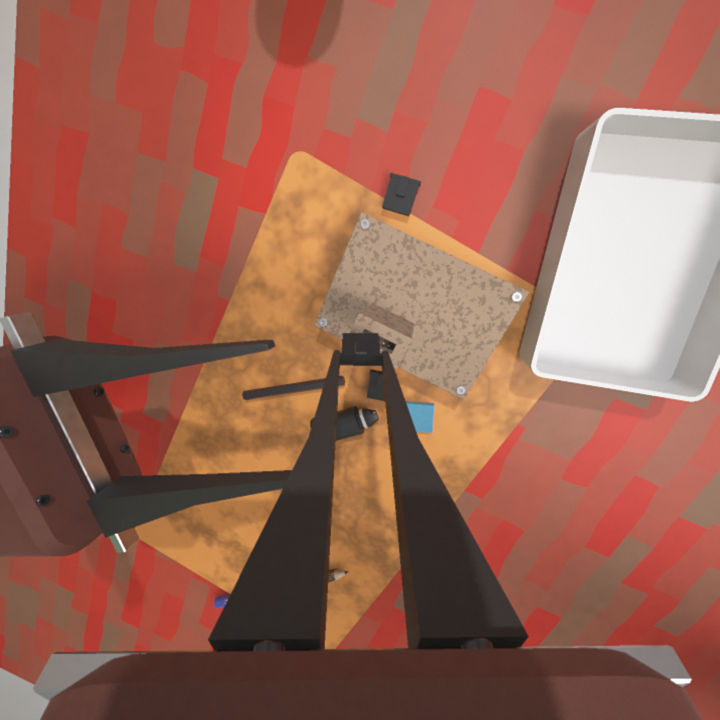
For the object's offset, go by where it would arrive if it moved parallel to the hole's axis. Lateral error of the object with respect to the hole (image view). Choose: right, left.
Left
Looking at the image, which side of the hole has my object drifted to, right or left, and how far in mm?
Left, 8.3 mm
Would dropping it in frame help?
Yes
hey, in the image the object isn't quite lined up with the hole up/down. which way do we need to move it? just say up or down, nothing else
down
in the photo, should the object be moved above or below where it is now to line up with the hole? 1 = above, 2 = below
2
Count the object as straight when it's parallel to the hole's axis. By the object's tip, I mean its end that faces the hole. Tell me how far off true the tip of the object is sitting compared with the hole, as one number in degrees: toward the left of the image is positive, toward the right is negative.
10.3°
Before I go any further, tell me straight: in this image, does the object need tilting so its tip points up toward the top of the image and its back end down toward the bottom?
No
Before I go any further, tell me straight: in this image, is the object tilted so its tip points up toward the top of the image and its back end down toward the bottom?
Yes
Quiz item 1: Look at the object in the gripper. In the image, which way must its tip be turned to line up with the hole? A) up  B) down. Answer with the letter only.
B
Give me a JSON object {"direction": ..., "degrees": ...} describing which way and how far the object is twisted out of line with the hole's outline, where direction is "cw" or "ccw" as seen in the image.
{"direction": "ccw", "degrees": 21.7}
